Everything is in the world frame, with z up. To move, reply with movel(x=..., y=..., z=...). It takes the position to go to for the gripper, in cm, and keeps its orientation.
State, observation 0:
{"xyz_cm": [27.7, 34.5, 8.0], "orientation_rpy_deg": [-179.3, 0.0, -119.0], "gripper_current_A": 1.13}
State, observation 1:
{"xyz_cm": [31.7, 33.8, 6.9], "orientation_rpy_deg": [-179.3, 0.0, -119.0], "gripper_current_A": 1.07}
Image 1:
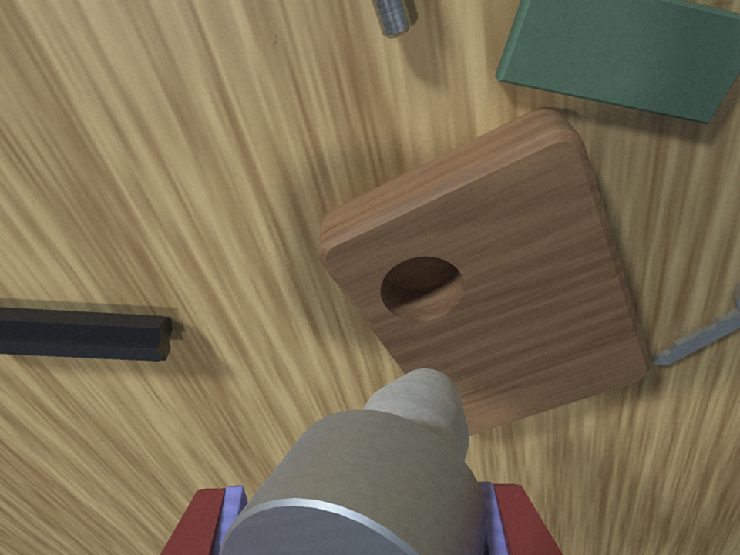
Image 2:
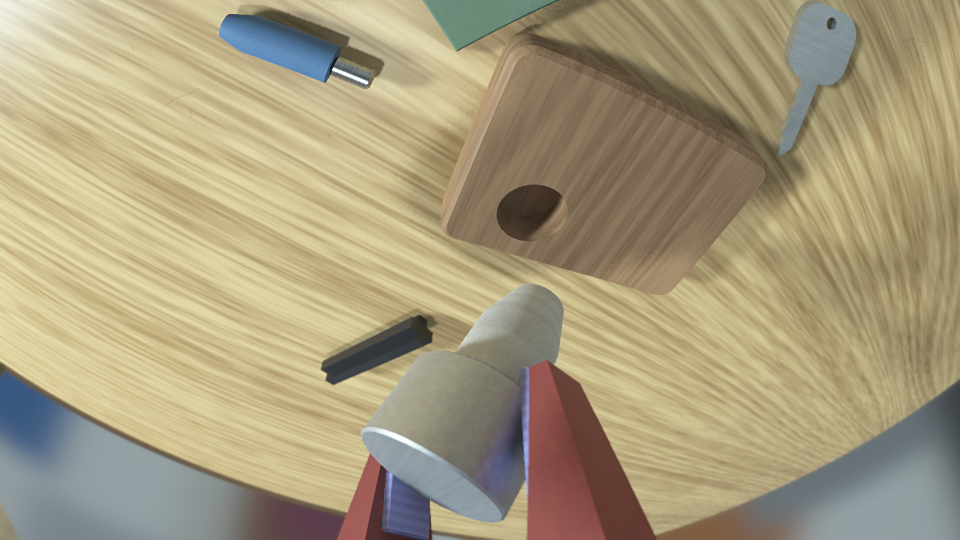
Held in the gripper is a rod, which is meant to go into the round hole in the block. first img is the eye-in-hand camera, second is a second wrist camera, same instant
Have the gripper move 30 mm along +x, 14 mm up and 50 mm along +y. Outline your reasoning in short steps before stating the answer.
Now at [31.7, 33.8, 6.9]
Move by [3.0, 5.0, 1.4]
x: 31.7 + 3.0 = 34.7
y: 33.8 + 5.0 = 38.8
z: 6.9 + 1.4 = 8.3
Answer: movel(x=34.7, y=38.8, z=8.3)
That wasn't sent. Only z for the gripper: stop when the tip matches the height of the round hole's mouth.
movel(x=31.7, y=33.8, z=3.8)
